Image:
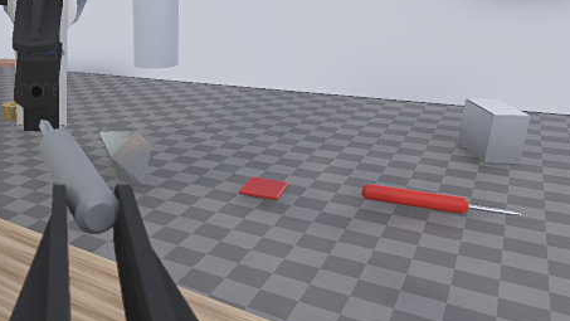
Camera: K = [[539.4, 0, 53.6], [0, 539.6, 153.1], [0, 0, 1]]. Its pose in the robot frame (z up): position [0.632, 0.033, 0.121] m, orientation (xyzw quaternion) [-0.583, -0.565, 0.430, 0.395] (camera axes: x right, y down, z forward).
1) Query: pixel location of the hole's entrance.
(36,91)
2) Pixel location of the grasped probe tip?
(41,120)
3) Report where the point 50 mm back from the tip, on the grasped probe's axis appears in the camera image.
(77,179)
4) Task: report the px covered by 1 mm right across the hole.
2.6
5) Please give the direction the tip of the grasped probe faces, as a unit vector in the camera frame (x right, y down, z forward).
[-0.21, -0.37, 0.90]
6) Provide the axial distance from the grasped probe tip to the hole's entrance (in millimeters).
23.3 mm
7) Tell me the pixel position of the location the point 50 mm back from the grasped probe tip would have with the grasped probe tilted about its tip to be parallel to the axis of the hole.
(36,184)
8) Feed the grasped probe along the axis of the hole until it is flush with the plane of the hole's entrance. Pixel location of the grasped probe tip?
(42,99)
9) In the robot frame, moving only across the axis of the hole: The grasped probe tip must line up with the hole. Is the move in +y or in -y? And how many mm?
-y, 2.3 mm
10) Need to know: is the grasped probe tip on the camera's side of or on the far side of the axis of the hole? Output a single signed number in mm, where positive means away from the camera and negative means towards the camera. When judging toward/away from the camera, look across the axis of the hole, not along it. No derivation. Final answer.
3.2
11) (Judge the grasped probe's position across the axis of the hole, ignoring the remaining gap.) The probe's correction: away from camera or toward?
Toward the camera.
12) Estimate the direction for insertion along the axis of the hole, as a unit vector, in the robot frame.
[-1.00, 0.00, 0.09]
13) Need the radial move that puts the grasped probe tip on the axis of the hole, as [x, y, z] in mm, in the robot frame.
[0.3, -2.3, 3.5]
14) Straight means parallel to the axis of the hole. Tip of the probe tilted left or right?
Left
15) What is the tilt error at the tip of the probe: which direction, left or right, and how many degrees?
Left, 12.4°
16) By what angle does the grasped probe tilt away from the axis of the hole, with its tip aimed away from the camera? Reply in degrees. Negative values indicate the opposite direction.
2.5
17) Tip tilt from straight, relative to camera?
2.5° away from the camera.
